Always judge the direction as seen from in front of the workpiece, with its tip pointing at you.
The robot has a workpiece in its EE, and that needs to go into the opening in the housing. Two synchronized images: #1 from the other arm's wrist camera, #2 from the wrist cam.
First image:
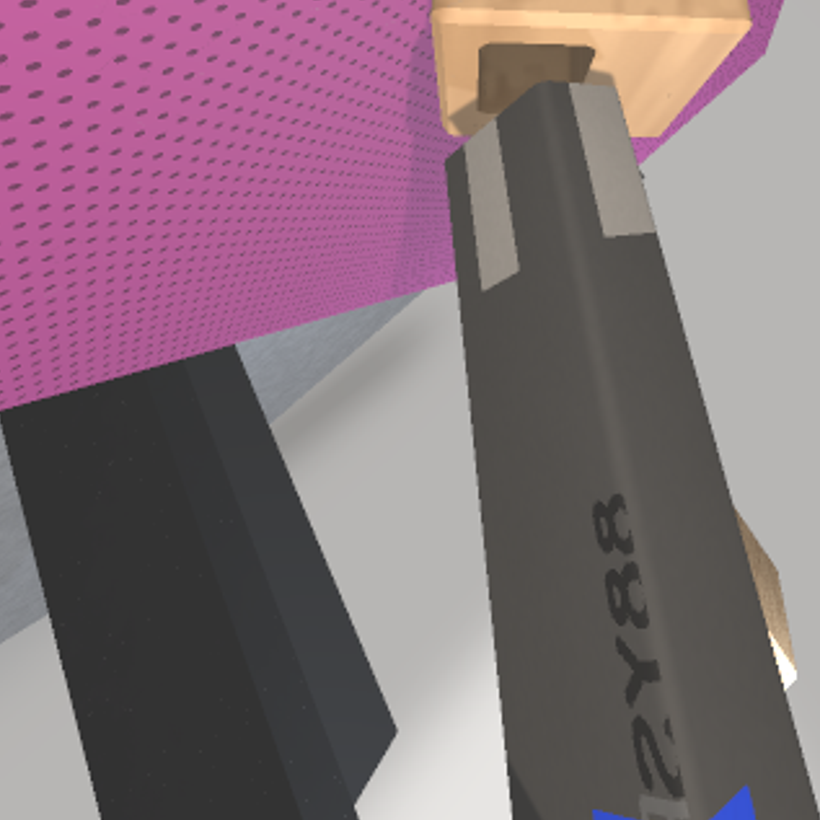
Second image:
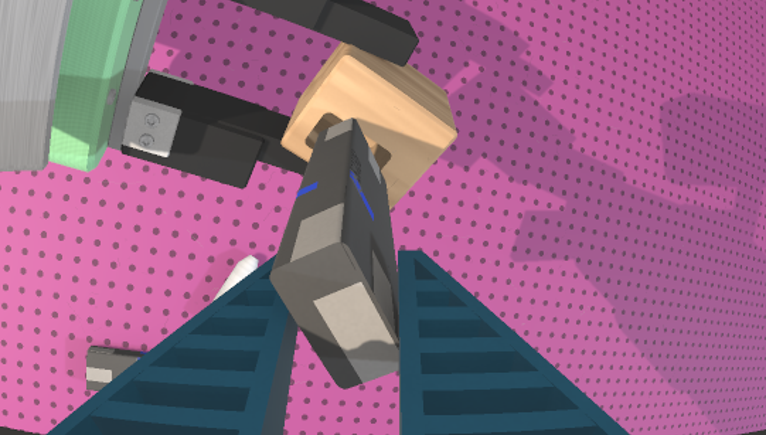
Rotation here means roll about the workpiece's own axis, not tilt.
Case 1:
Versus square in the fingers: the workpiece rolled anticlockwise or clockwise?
Clockwise
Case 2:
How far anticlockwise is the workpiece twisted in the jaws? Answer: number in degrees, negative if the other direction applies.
-24
